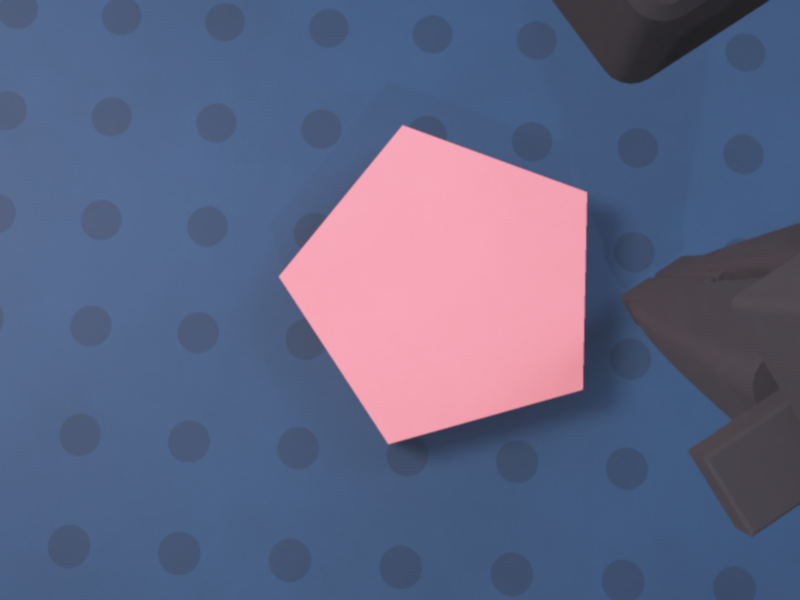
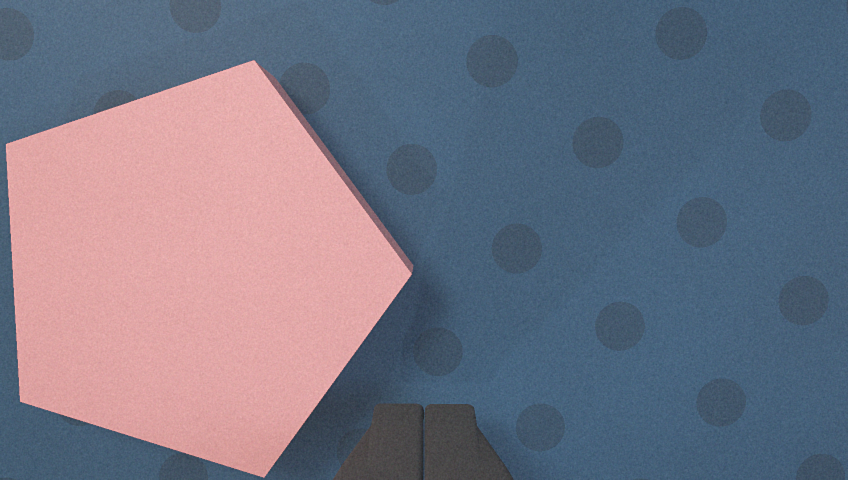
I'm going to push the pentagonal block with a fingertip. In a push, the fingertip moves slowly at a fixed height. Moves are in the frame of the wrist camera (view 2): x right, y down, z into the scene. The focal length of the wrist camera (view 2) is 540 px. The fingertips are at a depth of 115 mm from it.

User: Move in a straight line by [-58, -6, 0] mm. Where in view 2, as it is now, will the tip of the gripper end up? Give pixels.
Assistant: [150, 396]

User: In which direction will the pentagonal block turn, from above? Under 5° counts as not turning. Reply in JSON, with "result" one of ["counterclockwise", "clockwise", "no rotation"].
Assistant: {"result": "clockwise"}
